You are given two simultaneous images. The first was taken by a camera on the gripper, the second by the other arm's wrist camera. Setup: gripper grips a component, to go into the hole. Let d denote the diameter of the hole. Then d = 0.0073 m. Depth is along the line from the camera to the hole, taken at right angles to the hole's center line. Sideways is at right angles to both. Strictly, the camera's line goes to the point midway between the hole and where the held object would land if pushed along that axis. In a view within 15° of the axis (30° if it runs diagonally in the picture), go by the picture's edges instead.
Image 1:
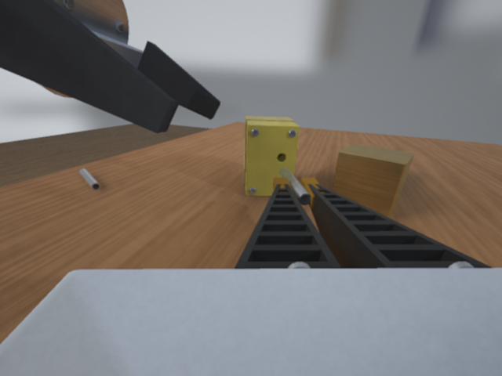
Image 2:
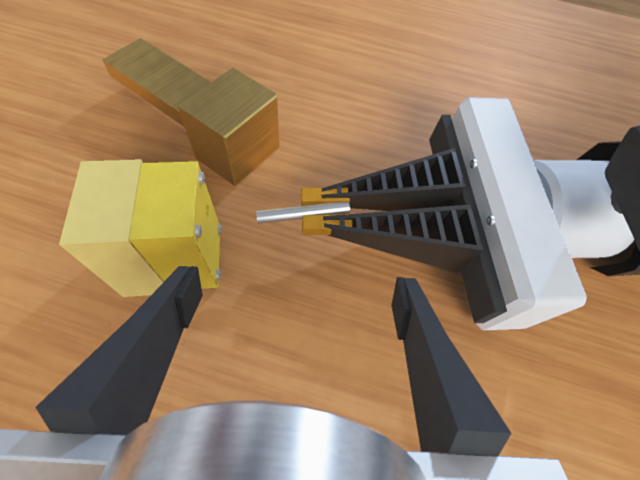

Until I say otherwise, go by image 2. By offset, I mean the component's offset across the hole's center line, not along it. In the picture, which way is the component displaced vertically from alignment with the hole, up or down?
Down
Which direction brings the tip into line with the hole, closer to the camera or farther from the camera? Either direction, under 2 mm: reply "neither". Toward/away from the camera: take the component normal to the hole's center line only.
neither
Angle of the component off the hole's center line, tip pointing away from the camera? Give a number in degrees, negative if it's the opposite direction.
+1
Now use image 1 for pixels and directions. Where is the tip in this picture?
(283, 171)
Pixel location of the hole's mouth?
(281, 158)
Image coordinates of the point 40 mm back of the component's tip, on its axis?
(300, 193)
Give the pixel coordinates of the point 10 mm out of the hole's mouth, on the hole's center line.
(283, 161)
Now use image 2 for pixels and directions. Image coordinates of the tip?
(257, 217)
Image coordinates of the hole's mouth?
(207, 212)
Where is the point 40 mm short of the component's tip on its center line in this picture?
(334, 209)
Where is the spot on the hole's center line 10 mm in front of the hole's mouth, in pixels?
(228, 211)
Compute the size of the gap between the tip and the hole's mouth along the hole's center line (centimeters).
2.43 cm
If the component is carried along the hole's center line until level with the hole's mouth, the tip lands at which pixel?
(208, 219)
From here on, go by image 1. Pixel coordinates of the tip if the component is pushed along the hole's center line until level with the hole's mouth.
(278, 161)
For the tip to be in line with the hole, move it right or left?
Right
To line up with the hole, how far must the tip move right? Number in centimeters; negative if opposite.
+0.37
